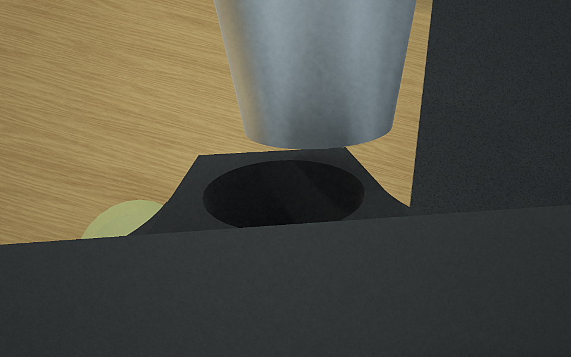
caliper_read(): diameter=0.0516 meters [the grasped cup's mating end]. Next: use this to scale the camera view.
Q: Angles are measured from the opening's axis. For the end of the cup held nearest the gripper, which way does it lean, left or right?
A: left

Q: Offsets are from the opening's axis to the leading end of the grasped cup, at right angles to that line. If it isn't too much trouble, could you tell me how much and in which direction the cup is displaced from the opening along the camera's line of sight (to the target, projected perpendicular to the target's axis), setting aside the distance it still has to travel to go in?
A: 13 mm away from the camera

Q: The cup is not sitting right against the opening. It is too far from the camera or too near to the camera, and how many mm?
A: Too far from the camera, by 13 mm.

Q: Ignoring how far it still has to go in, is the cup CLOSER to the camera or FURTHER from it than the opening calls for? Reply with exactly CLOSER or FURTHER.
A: FURTHER

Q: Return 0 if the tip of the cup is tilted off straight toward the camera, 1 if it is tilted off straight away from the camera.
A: 1

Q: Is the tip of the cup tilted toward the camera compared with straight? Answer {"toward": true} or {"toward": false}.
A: {"toward": false}

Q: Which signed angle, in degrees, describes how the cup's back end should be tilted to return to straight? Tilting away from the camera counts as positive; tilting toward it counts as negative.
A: +2°

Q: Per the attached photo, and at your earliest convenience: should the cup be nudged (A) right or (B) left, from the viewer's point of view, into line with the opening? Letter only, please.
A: B

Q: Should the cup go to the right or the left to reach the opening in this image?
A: The left
